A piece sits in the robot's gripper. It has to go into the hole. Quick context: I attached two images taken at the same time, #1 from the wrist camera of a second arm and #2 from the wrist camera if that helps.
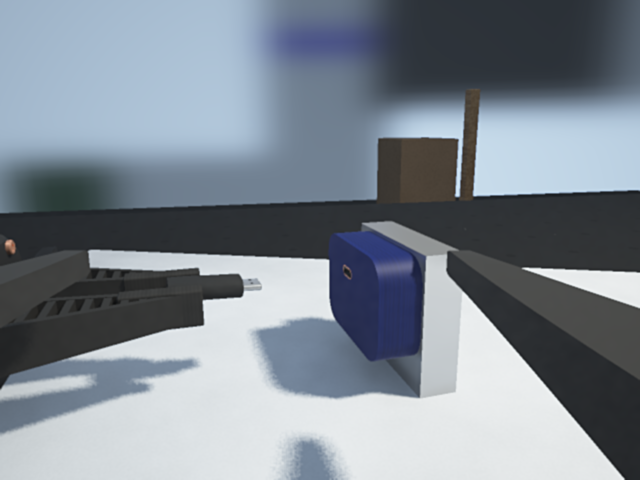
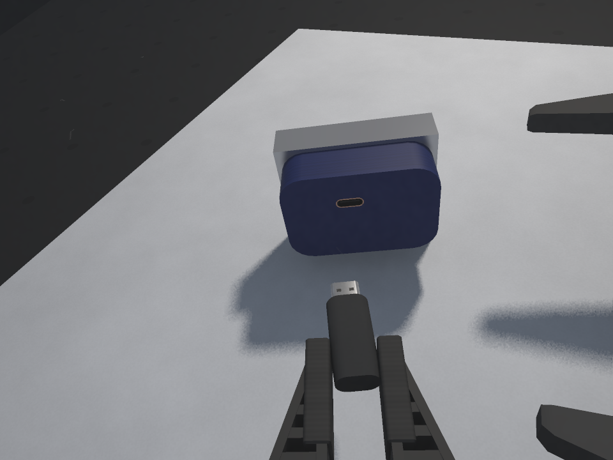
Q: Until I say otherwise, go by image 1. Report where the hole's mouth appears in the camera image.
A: (347, 272)
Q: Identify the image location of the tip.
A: (259, 284)
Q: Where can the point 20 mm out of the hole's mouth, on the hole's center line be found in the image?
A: (296, 277)
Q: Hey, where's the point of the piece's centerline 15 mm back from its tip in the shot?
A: (218, 286)
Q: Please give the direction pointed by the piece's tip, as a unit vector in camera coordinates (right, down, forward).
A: [0.94, -0.03, 0.35]
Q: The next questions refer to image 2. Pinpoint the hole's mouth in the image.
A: (349, 202)
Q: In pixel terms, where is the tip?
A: (344, 284)
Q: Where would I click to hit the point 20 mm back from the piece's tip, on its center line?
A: (351, 340)
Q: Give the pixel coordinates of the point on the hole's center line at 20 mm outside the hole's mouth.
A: (352, 244)
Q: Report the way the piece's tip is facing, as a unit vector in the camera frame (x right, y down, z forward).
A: [-0.04, -0.65, 0.76]
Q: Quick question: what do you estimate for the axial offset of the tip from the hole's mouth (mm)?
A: 33
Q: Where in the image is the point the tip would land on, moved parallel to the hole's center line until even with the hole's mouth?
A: (340, 208)
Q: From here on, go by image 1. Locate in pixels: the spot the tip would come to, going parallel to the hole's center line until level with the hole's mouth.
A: (344, 275)
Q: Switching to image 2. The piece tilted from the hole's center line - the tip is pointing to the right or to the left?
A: Left
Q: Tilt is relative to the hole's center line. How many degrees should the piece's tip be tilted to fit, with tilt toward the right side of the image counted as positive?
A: 3.9°
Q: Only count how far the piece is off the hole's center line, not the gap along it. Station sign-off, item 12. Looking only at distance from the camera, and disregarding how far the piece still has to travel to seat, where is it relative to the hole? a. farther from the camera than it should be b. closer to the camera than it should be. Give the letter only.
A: a
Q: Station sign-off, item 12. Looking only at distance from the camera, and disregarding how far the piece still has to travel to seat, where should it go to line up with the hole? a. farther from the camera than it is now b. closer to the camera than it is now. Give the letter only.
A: b
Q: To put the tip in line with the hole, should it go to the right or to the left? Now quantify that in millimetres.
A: 3 mm right
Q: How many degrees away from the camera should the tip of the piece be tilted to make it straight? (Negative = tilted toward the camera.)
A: -3.7°
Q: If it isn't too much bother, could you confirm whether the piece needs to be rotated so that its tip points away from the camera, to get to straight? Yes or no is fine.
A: No
